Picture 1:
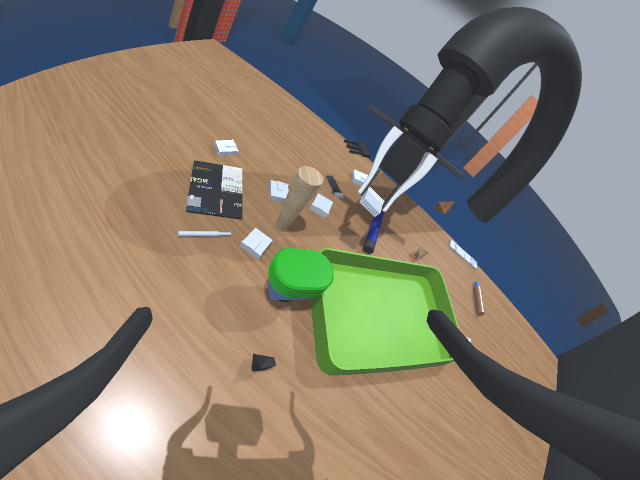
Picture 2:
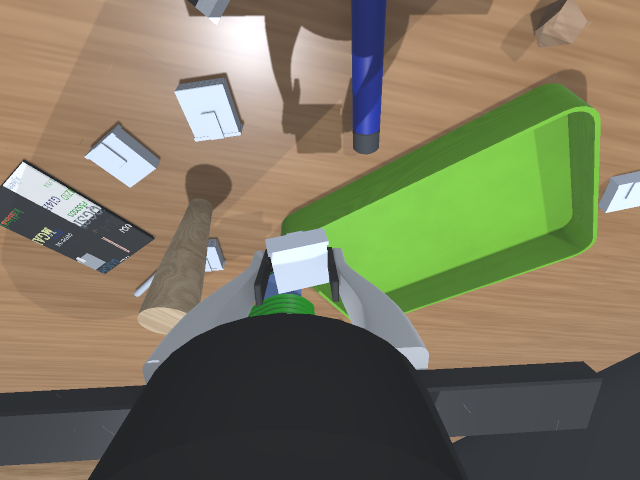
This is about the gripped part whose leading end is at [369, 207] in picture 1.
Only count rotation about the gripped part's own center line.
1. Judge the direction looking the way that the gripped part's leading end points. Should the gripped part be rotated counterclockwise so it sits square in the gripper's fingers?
no
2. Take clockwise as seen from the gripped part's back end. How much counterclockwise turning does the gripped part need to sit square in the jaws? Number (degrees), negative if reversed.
-11
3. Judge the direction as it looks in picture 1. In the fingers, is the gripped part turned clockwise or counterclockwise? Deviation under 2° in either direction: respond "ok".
clockwise
